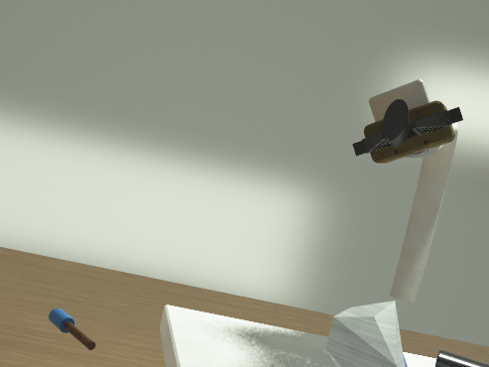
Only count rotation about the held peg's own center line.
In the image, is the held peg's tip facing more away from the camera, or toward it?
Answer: toward

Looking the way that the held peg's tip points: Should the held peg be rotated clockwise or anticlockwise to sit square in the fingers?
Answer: clockwise

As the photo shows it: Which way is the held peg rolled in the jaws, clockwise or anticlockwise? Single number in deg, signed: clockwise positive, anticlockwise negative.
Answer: 30
